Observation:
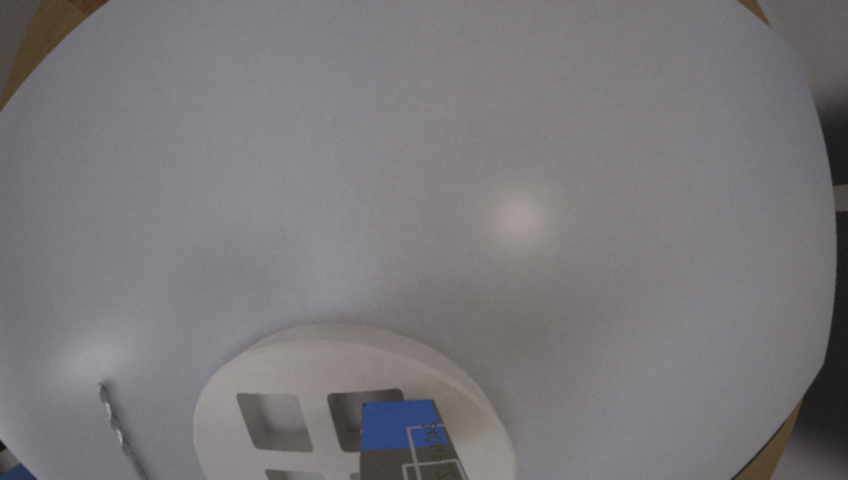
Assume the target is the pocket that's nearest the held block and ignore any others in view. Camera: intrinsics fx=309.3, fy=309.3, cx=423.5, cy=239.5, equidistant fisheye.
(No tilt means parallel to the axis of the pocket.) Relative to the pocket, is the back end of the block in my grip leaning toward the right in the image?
Yes
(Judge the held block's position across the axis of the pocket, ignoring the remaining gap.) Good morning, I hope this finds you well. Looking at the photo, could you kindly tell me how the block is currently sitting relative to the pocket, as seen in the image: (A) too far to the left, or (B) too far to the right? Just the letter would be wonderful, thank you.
B
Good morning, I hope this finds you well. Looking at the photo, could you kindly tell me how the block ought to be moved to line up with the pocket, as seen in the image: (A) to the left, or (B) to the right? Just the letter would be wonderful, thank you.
A
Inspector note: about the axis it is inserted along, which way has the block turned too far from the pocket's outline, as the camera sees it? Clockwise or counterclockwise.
clockwise
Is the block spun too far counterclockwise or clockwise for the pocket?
Clockwise
